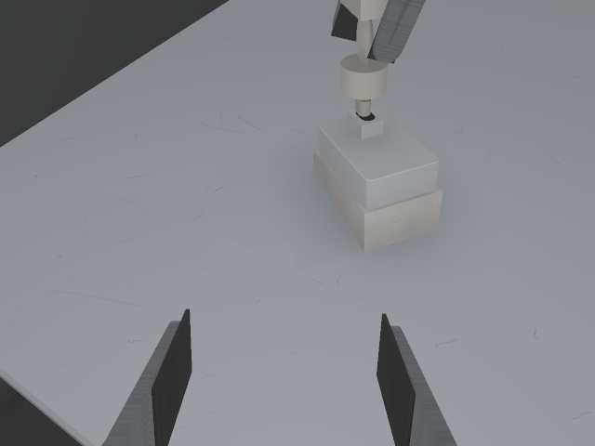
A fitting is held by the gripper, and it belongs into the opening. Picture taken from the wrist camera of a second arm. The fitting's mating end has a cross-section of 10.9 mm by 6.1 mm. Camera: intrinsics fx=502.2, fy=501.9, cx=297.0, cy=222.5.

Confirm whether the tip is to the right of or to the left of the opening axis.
Left

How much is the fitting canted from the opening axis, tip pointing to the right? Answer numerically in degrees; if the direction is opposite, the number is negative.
0

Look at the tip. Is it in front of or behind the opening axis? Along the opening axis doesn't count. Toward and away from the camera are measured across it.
In front

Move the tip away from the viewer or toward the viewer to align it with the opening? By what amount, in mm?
Away, 7 mm

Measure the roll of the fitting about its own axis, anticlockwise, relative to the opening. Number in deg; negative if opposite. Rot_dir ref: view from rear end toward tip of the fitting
-8

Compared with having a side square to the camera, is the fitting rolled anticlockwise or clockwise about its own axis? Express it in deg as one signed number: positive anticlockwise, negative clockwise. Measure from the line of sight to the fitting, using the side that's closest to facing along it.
20

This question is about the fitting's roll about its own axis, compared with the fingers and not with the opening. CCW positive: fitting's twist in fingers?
-15°

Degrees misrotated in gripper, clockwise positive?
+15°

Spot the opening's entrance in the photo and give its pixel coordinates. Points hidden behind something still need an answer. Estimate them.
[365, 115]

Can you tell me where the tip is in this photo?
[362, 111]

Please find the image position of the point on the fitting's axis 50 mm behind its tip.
[365, 9]

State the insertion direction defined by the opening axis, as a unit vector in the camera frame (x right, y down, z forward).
[0.05, 0.76, 0.65]

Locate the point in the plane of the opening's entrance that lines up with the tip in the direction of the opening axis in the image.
[362, 121]

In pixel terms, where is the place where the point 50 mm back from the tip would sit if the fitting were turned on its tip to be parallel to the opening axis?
[365, 9]
